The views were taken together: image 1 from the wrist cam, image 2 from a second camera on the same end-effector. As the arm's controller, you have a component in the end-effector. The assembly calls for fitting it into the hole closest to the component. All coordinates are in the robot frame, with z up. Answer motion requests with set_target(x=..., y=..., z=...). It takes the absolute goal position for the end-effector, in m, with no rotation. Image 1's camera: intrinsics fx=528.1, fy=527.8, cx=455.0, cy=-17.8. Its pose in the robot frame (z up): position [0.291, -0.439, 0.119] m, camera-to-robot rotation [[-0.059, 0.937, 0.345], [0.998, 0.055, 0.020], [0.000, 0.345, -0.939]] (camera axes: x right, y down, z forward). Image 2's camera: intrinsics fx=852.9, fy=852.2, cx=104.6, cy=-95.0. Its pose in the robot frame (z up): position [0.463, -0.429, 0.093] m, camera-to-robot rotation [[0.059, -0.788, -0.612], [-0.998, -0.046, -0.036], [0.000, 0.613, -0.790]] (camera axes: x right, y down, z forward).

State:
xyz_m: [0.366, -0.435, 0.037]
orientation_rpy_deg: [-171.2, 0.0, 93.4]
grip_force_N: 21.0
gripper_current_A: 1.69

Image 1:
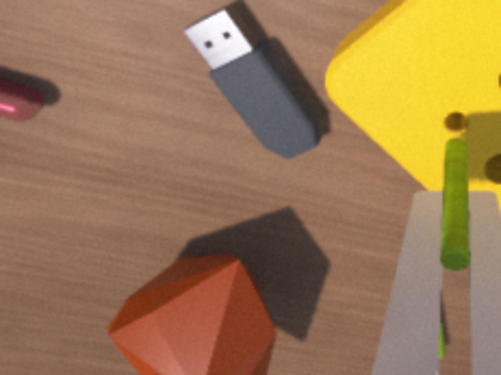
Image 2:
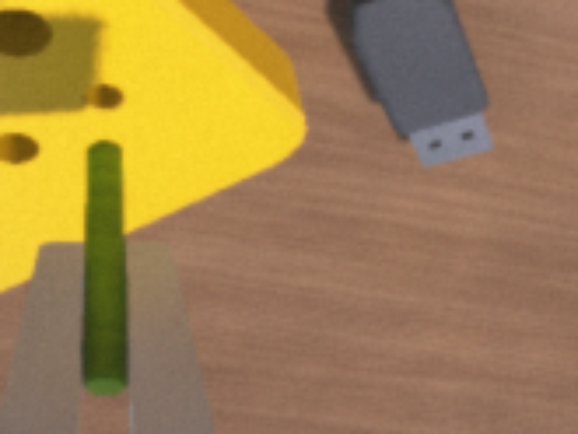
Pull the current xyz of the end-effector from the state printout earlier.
[0.366, -0.435, 0.037]
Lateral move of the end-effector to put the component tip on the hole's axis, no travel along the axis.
set_target(x=0.366, y=-0.435, z=0.037)
